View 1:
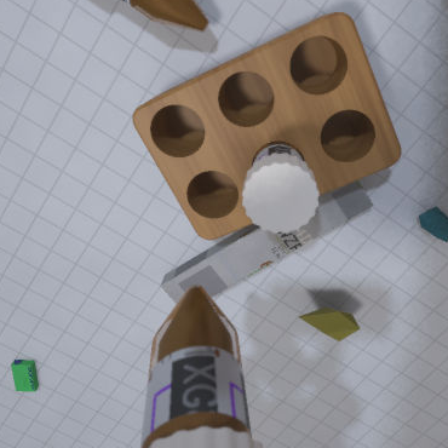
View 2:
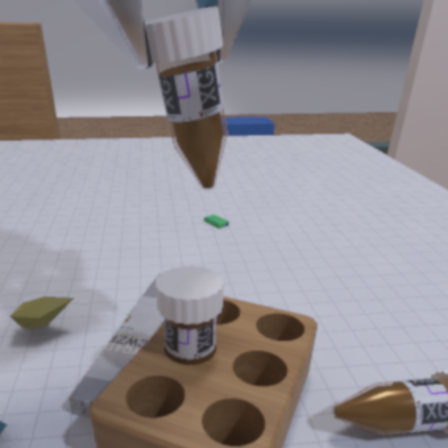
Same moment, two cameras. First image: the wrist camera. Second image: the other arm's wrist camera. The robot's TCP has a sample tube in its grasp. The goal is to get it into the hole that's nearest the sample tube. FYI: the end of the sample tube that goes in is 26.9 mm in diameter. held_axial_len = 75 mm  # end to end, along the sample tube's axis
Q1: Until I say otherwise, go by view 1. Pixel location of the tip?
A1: (195, 291)

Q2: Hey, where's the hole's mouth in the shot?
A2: (212, 195)

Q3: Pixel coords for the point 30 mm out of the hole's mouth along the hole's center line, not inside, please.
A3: (204, 220)

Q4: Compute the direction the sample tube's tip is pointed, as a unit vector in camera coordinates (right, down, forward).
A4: [-0.17, -0.38, 0.91]

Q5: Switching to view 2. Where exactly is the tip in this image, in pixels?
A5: (208, 187)

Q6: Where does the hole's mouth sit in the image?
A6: (217, 311)

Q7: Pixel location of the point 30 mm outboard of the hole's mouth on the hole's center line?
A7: (218, 268)

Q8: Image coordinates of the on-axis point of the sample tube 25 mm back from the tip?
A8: (200, 138)

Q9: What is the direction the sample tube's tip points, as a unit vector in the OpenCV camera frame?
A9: [0.18, 0.78, 0.60]

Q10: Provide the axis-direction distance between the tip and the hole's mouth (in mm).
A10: 76.2

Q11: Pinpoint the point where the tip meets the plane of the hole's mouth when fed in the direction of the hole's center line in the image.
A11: (207, 309)

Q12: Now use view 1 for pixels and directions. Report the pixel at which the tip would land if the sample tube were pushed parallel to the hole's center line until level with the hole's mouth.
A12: (219, 204)

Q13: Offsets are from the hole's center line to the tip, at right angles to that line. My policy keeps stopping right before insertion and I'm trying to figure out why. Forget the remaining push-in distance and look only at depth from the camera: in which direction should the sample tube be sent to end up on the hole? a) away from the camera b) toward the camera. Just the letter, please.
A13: b

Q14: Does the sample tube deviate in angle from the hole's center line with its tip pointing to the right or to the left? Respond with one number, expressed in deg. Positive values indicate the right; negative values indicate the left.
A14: -11

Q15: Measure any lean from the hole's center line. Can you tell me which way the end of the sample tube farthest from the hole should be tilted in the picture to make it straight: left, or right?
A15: Left

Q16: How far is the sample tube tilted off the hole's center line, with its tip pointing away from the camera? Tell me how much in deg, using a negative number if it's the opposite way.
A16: -1

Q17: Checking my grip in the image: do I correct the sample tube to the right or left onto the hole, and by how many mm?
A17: Left, 5.1 mm

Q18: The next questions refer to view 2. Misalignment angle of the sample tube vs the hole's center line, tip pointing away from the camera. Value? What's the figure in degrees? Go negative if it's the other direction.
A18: 4

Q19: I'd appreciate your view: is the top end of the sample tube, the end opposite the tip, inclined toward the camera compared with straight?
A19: Yes
